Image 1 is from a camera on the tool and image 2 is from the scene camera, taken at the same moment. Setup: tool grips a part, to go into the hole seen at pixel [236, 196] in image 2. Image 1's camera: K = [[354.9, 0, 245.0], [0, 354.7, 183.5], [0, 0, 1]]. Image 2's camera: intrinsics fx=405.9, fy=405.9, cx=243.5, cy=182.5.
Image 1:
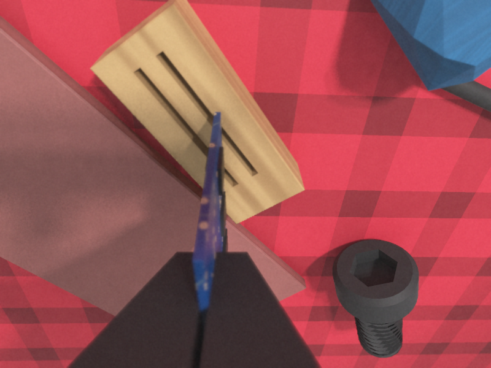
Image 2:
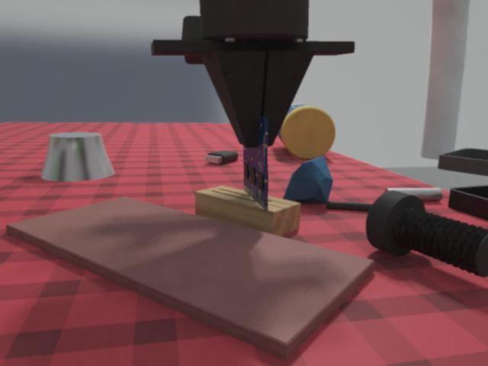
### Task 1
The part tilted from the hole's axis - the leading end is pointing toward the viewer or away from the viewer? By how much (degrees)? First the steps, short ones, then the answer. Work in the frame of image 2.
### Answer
If it were straight, the part would be seen about 75° from end-on
It's seen about 74° from end-on
Its back end leans 75 - 74 = 1° toward the viewer, so its leading end points away from the viewer
Answer: 1 degree away

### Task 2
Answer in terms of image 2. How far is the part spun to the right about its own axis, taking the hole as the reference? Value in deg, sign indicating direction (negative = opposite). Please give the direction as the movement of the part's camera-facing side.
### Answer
-33

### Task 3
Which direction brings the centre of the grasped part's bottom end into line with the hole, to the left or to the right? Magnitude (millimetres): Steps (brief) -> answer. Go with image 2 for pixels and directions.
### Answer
Leading end at (254, 199), hole at (236, 196)
Gap along the axis ≈ 1.4 mm
Pushed straight in, it lands at (254, 202)
Its miss has a component of 18.3 px to the right
Scale that way ≈ 1.68 px/mm
Offset = 18.3 / 1.68 = 10.9 mm
Answer: 10.9 mm left

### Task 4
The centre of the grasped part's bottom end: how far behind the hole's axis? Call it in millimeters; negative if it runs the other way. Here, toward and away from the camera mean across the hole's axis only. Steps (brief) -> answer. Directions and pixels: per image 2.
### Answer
Image 2: leading end at (254, 199), hole at (236, 196)
Image 1: leading end at (221, 177), hole at (191, 134)
Let g be the gap along the axis, d the offset away from image 2's camera, and s the offset to the right in image 2
s ≈ 10.9 mm
In image 2 it looks -1.5 mm out along the axis: 0.97 g + 0.25 d - 0.01 s = -1.5
In image 1 it looks 10.7 mm out along the axis: 0.5 g - 0.86 d + 0.05 s = 10.7
Solving: g = 1.4 mm, d = -11.0 mm
Answer: -11.0

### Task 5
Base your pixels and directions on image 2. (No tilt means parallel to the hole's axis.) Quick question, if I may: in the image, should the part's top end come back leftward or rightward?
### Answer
It should come back 2° rightward.

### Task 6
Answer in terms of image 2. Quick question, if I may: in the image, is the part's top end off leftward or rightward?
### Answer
It is off 2° leftward.
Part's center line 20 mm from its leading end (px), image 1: (216, 225)
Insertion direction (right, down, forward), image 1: [-0.04, -0.61, 0.79]
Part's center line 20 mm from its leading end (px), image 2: (254, 165)
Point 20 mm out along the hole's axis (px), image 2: (237, 164)
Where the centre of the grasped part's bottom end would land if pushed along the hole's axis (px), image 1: (221, 174)

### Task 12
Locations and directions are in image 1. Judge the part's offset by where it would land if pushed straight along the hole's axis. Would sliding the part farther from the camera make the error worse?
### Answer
Yes

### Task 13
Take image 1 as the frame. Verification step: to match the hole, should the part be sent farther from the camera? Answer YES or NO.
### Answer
NO

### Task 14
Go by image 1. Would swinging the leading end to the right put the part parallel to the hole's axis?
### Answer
No

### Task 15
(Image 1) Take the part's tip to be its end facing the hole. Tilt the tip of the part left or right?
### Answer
Left
